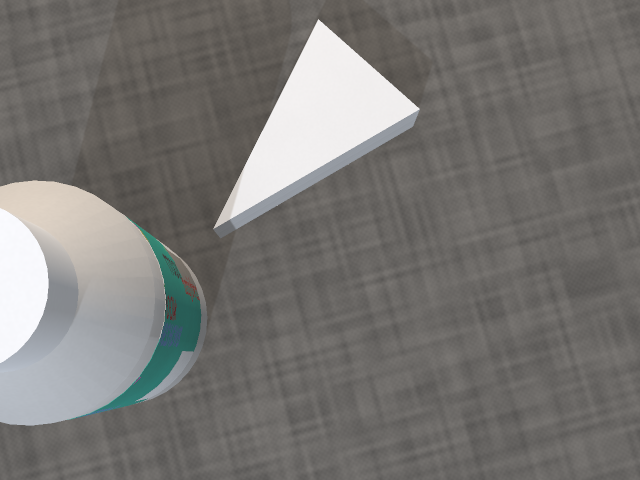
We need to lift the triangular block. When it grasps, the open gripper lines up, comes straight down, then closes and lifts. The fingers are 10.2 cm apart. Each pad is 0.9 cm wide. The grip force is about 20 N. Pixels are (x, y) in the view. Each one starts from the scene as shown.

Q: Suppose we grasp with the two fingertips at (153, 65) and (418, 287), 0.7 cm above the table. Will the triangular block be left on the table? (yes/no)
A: no

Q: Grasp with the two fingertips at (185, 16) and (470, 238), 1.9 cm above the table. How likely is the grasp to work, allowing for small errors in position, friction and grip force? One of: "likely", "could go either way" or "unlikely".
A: could go either way
